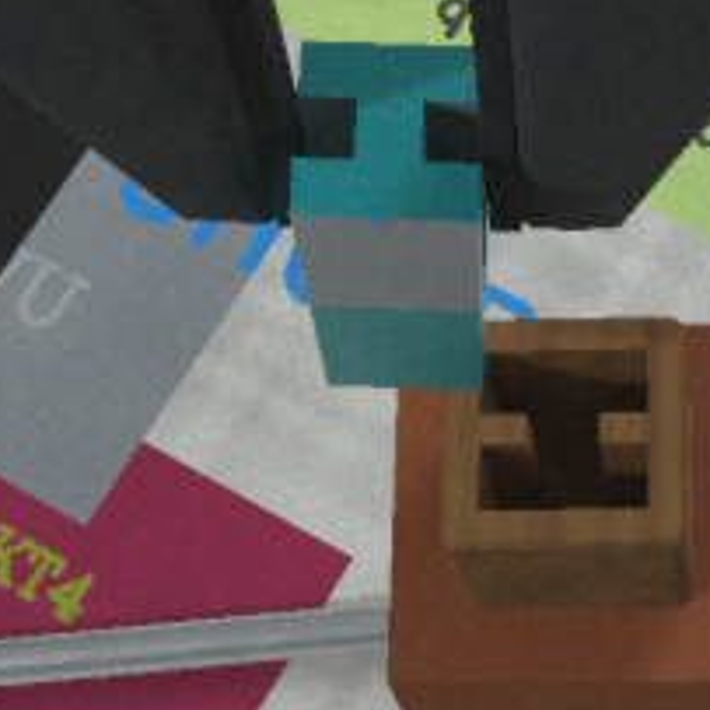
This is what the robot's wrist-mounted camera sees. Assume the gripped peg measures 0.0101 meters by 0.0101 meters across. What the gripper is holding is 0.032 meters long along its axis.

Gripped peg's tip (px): [408, 314]
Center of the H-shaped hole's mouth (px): [563, 428]
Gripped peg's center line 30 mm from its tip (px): [390, 146]
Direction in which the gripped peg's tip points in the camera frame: [0.01, 0.33, 0.94]
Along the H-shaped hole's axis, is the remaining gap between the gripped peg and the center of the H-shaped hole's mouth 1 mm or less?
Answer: No
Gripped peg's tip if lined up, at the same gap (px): [552, 377]
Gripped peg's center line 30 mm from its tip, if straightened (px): [339, 104]
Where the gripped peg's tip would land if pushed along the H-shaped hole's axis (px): [426, 368]
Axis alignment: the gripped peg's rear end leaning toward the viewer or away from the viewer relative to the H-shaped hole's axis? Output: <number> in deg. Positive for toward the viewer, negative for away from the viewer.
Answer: 6.1
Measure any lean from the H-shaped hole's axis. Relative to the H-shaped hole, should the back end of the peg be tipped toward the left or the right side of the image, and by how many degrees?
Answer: Toward the left side, 4.0 degrees
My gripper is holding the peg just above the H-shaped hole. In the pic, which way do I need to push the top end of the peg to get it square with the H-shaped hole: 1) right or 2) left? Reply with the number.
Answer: 2
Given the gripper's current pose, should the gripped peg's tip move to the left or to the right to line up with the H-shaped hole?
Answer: Right
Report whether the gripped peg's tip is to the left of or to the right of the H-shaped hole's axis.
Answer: Left
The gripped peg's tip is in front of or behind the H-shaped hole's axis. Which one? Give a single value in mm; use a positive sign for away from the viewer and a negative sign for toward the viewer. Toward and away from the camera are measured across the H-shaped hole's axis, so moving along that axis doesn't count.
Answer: 6.9
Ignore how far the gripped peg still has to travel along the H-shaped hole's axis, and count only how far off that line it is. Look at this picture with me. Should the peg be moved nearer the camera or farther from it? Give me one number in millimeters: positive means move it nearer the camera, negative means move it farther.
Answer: +6.9 mm
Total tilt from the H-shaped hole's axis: 7.3°
